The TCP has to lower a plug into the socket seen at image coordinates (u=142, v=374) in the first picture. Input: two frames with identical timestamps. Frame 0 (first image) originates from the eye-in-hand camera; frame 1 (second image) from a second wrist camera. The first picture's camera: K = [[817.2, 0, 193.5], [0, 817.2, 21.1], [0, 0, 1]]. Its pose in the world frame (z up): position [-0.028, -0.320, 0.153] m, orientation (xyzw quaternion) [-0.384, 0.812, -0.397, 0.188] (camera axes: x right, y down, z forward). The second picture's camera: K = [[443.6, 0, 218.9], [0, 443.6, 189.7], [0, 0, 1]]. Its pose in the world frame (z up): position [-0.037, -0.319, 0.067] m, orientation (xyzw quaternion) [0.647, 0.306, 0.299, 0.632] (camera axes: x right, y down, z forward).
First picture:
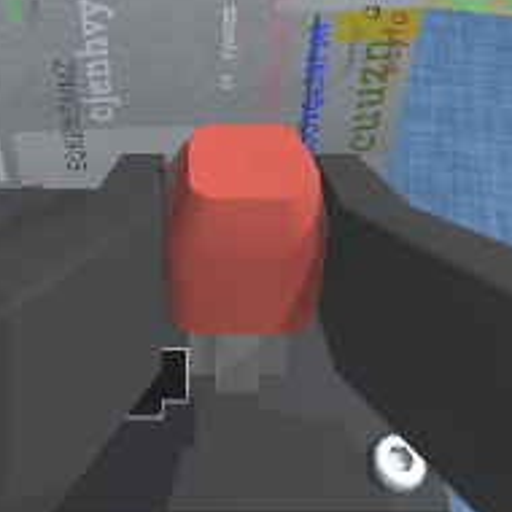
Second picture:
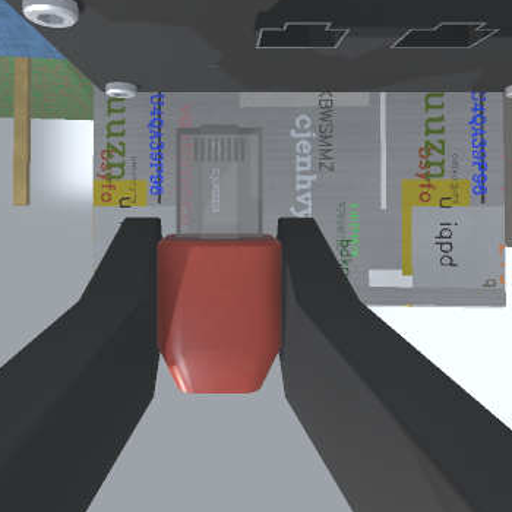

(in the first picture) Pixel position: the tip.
(235,350)
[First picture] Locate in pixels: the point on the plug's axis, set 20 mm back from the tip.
(240,251)
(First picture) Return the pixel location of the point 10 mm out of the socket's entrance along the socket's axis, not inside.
(139,335)
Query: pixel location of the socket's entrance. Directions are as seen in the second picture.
(300,38)
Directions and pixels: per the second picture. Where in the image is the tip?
(219,131)
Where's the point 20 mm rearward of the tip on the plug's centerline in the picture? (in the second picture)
(219,272)
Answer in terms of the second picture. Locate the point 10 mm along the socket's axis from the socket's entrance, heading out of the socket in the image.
(300,103)
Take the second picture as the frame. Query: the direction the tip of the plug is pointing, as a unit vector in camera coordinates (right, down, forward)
[0.00, -1.00, 0.02]
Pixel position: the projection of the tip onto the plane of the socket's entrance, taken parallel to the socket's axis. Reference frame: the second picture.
(219,25)
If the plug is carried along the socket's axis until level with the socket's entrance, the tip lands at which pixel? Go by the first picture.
(231,410)
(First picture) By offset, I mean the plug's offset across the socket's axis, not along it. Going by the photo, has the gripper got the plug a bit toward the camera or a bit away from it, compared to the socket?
A bit toward the camera, 5 mm.
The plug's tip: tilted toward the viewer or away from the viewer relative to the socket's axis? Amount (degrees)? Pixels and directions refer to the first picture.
0°
